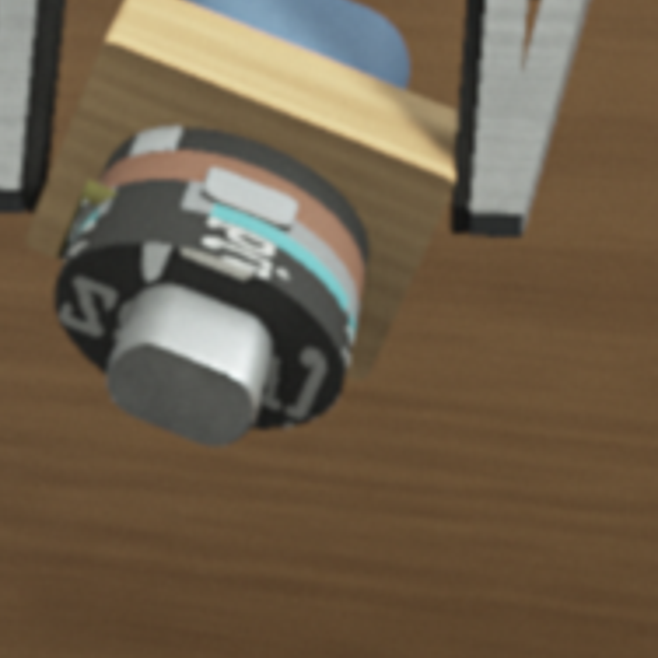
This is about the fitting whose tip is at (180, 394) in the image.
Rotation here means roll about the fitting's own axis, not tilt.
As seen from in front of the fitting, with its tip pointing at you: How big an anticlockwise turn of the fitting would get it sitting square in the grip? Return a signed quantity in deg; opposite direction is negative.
20
